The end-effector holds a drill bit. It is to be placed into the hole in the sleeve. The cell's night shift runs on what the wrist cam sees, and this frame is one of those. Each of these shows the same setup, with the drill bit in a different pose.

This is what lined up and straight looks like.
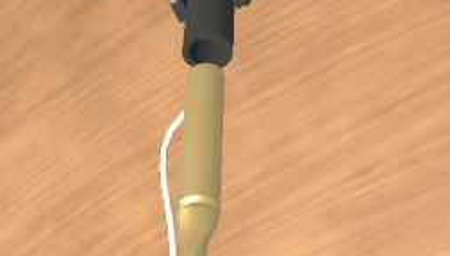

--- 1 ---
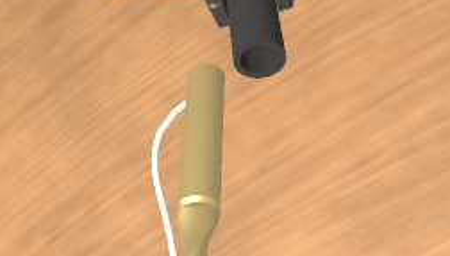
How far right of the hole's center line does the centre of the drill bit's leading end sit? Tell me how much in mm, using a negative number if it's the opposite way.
-13
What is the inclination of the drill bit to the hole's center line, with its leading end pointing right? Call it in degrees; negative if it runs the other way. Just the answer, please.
+4.7
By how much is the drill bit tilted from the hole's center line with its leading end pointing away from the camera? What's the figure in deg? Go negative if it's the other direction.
+1.0
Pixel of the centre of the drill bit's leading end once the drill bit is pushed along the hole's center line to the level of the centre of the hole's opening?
(205, 72)

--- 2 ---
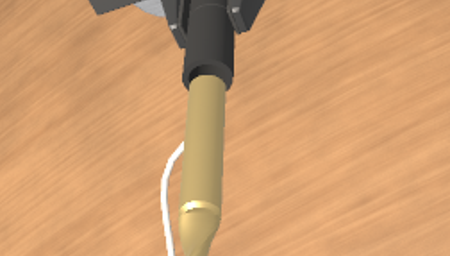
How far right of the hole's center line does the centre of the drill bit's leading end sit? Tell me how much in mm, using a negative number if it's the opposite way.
0
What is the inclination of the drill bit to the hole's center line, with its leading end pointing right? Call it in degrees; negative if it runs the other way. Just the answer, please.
0.0
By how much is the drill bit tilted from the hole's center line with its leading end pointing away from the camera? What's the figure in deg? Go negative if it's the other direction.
0.0
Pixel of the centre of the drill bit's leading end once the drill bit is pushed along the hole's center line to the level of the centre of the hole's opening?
(208, 78)
